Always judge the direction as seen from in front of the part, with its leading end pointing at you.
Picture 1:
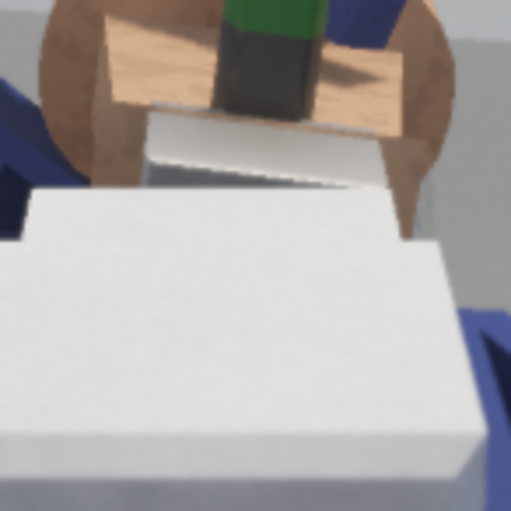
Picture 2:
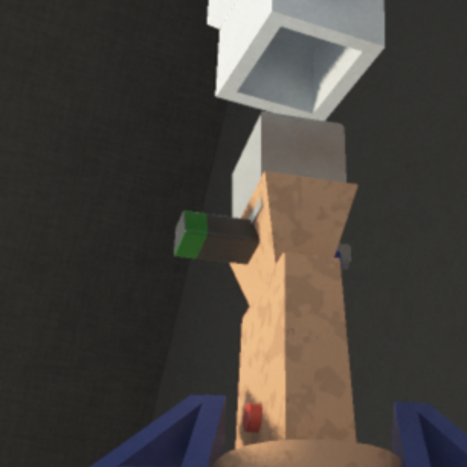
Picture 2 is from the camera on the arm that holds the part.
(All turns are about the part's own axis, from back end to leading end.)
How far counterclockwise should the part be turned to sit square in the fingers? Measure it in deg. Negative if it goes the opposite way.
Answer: -17
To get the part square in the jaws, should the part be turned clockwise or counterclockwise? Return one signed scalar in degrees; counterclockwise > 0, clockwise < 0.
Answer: -17
